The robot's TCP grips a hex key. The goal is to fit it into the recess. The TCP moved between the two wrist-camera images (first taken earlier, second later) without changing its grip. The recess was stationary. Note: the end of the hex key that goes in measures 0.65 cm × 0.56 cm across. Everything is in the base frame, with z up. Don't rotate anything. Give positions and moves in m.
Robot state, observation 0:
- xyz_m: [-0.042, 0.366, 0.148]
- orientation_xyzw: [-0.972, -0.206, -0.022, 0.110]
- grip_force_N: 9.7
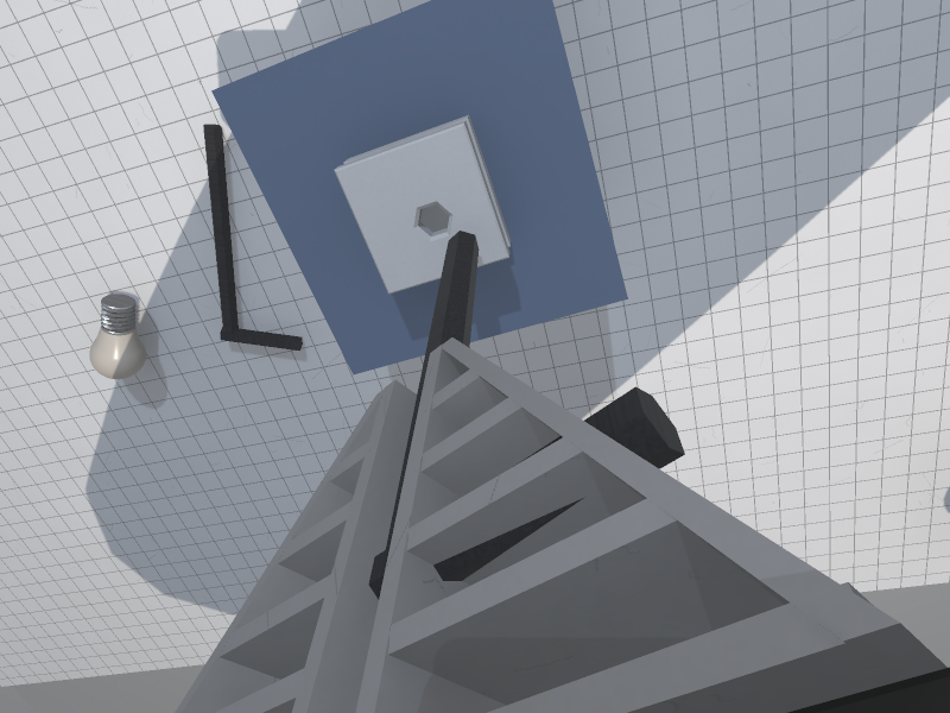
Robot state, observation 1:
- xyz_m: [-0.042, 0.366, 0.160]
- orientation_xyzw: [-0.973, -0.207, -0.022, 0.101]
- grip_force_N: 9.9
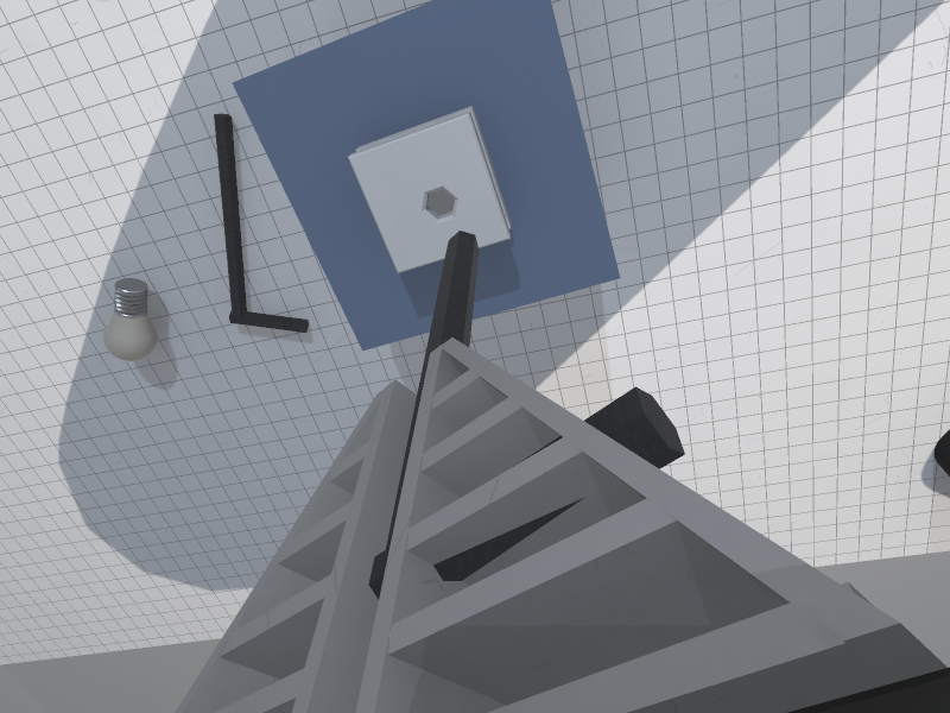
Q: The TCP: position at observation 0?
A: [-0.042, 0.366, 0.148]

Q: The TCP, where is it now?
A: [-0.042, 0.366, 0.160]
